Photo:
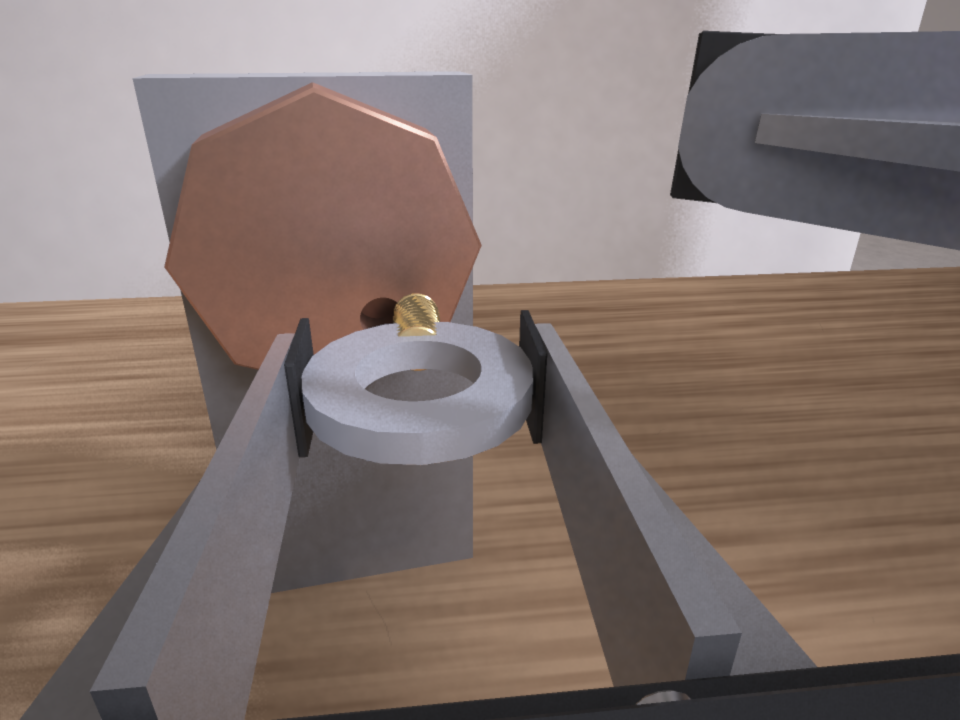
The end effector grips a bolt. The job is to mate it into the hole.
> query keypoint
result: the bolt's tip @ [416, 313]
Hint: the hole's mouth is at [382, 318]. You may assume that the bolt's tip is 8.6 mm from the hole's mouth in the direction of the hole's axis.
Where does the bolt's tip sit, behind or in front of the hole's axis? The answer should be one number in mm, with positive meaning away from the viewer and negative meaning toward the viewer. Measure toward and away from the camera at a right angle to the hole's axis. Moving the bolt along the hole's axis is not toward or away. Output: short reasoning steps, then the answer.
Leading end at [416, 313], hole at [382, 318]
Gap along the axis ≈ 8.6 mm
Pushed straight in, it lands at [410, 299]
Its miss has a component of 10.0 px toward the viewer
Scale that way ≈ 4.03 px/mm
Offset = 10.0 / 4.03 = 2.5 mm
So: -2.5

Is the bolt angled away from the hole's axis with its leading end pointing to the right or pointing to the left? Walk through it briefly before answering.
Leading end at [416, 313]
50 mm back along its center line: [422, 448]
If it were straight, that would be at [466, 442]
The difference has a component of 43.9 px to the left
At about 6.74 px/mm, that's 43.9 / 6.74 = 6.5 mm
Its tail end leans asin(6.5 / 50) = 7° that way, so its leading end points to the right
So: right

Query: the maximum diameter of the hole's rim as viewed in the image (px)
45 px

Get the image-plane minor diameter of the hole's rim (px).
41 px

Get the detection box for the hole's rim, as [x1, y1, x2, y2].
[359, 297, 404, 338]

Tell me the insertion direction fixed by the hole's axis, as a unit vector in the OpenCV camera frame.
[-0.24, -0.45, 0.86]

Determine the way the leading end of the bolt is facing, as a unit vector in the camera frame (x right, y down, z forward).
[-0.11, -0.46, 0.88]

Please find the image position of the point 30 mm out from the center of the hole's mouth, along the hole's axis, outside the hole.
[399, 380]
